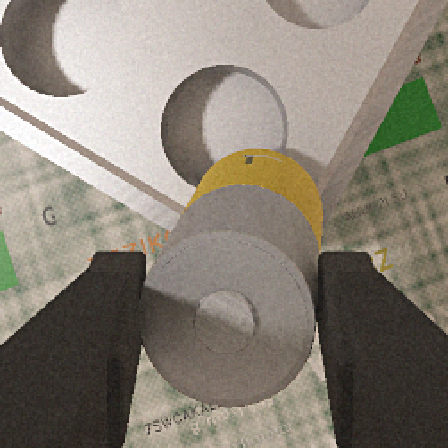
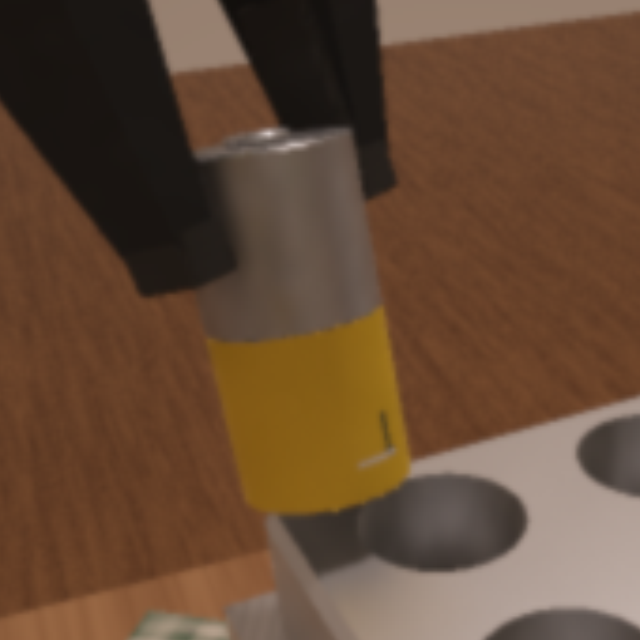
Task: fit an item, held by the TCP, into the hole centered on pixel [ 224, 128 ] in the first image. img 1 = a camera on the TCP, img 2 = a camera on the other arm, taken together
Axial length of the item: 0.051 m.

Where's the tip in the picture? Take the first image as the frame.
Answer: (257, 212)
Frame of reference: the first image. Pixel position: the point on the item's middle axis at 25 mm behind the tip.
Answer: (244, 257)
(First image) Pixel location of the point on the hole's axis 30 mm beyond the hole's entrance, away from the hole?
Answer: (222, 127)
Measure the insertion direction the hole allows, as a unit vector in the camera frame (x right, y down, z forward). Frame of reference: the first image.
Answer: [-0.03, 0.16, 0.99]
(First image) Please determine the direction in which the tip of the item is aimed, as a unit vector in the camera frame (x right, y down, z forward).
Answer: [0.09, -0.06, 0.99]
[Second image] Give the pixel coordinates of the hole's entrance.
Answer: (442, 520)
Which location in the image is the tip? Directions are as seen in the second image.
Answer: (328, 482)
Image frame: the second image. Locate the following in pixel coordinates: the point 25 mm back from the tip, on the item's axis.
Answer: (295, 323)
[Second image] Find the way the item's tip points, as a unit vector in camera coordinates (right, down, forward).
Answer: [0.14, 0.90, 0.42]
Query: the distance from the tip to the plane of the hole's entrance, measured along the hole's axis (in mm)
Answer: 5.1
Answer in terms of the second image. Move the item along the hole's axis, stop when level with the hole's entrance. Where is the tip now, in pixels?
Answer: (332, 510)
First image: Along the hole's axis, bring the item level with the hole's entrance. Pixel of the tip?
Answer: (257, 210)
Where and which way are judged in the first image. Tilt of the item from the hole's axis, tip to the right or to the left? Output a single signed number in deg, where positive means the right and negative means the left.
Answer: 7
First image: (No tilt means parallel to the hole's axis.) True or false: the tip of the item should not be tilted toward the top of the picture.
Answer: True
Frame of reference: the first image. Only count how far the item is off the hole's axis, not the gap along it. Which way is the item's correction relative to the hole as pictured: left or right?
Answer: Left
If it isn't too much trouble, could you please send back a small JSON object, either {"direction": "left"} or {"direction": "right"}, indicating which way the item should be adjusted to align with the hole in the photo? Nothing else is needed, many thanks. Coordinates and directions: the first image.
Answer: {"direction": "left"}
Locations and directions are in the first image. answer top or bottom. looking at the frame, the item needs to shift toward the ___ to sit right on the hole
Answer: top
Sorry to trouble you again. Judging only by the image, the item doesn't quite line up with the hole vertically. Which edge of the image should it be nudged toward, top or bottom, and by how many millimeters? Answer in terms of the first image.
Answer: Top, 16.4 mm
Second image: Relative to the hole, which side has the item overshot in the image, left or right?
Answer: Left
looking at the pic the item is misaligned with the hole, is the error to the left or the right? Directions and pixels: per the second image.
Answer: to the left
